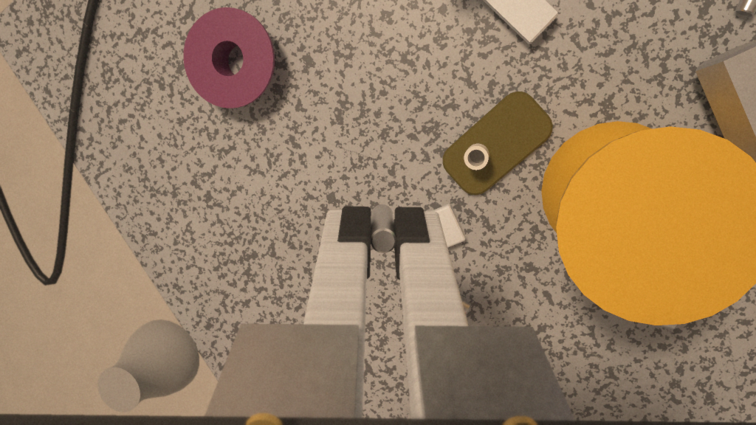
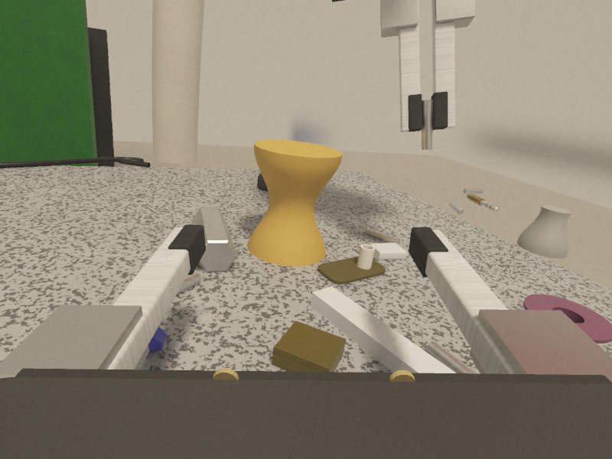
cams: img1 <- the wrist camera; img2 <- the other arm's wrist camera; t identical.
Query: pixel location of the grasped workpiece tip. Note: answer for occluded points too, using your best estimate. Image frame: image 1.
x=382, y=214
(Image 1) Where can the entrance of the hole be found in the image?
x=476, y=157
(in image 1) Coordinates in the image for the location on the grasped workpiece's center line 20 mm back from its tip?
x=382, y=230
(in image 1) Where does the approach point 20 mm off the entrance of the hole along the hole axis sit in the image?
x=474, y=162
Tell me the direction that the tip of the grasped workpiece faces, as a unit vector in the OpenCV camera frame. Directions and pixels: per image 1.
[0.01, -0.22, 0.97]
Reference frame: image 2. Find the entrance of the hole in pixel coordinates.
x=367, y=247
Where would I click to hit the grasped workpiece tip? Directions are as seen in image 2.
x=427, y=149
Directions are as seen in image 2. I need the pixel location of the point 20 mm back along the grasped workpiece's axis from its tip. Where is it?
x=427, y=118
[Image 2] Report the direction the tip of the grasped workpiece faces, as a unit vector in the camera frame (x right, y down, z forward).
[0.09, 0.95, 0.30]
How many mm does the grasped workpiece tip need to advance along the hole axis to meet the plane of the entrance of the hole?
72.7 mm
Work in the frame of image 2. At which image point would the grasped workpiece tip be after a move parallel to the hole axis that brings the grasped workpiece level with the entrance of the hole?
x=403, y=247
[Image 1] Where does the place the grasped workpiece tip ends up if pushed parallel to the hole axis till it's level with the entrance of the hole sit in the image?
x=415, y=184
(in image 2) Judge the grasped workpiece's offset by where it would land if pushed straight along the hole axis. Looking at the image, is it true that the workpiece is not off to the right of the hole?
No
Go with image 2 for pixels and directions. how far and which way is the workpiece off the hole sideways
25.0 mm right
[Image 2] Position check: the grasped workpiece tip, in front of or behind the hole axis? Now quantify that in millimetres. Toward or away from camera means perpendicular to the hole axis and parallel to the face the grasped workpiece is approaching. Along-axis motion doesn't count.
15.6 mm behind
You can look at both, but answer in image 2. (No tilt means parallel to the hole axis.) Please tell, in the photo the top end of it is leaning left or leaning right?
left
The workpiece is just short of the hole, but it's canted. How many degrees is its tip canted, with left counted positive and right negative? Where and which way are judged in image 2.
-13°
